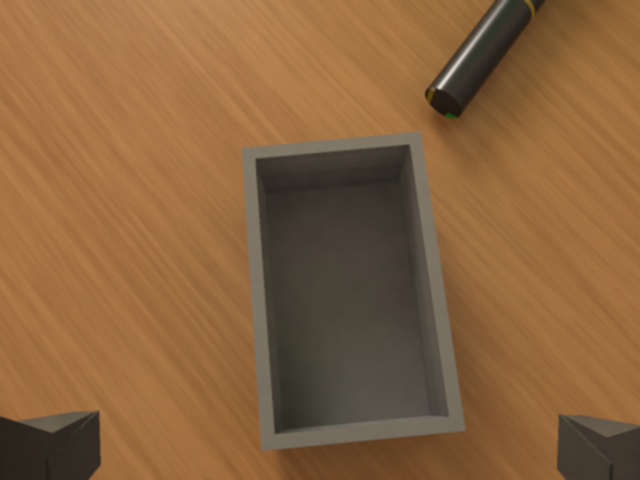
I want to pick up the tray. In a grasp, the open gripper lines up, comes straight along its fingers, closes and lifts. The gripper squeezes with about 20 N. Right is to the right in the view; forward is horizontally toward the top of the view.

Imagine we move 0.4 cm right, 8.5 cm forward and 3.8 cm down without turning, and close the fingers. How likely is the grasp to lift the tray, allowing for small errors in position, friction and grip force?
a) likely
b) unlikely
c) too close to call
a

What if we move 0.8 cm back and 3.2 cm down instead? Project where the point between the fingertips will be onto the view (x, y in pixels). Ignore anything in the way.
[327, 466]

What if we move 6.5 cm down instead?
[327, 429]

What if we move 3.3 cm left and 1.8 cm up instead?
[157, 444]

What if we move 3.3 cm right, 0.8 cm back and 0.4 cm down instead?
[478, 475]

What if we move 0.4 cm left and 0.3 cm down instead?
[309, 438]
